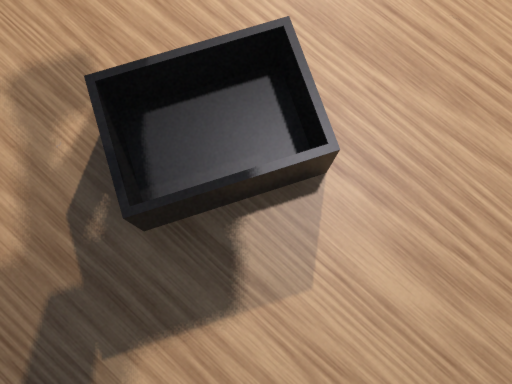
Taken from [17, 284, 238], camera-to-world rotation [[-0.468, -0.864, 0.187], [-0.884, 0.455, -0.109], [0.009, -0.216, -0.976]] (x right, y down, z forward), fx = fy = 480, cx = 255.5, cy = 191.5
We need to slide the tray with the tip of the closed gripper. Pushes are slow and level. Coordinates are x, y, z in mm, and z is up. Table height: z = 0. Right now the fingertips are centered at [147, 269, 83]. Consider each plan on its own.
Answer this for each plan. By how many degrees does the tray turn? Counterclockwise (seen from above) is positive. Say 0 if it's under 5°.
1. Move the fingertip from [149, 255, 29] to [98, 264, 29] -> 0
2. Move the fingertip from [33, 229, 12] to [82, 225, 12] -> 28
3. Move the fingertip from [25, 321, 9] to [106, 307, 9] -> -35
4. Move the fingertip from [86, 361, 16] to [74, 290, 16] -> 17
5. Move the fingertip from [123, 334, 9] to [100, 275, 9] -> 0
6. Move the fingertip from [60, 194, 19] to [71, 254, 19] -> -20
